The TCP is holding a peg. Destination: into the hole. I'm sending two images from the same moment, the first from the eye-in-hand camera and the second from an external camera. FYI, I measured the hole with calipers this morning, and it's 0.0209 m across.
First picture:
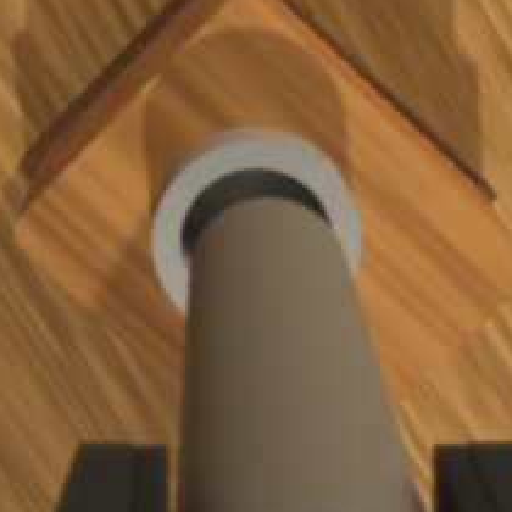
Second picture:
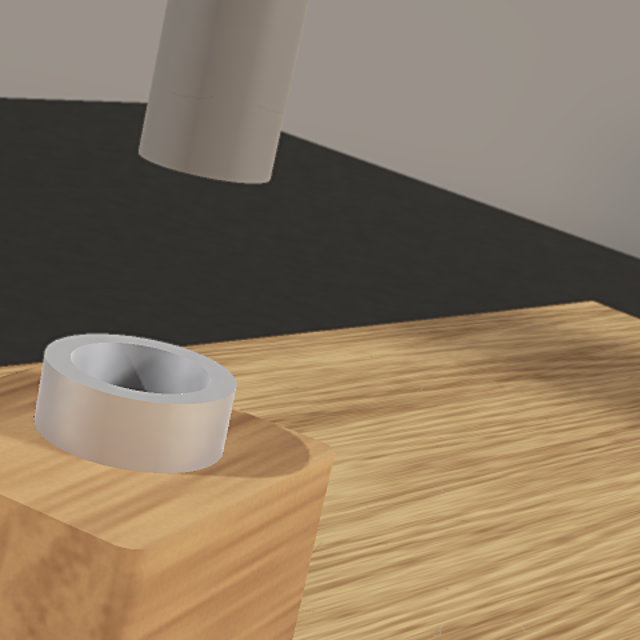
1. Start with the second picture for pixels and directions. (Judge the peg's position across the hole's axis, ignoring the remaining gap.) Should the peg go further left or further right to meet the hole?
left
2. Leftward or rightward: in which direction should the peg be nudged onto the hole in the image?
Leftward
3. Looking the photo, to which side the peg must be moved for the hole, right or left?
Left
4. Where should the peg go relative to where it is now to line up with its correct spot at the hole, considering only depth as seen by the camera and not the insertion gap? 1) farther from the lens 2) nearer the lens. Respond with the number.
2
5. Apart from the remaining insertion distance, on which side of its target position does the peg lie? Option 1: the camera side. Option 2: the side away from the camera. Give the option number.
2
